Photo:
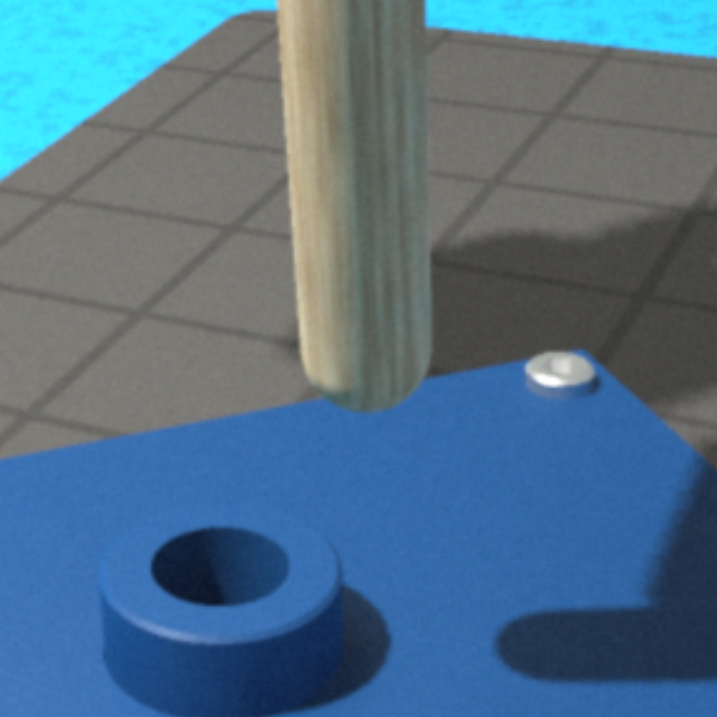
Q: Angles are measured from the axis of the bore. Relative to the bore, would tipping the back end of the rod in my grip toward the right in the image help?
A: Yes
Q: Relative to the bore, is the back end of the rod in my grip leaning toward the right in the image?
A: No
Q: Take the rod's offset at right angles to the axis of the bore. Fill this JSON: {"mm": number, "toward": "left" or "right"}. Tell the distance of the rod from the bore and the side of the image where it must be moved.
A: {"mm": 10.2, "toward": "left"}
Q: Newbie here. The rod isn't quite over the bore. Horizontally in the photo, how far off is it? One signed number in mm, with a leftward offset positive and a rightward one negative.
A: -10.2 mm
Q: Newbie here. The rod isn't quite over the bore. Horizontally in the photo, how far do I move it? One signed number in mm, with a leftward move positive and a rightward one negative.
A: +10.2 mm
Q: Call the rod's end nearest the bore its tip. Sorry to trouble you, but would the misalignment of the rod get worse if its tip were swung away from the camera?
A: Yes
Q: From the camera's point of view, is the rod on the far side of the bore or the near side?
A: The near side
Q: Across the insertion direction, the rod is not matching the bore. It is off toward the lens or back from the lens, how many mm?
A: Toward the lens, 3.7 mm.
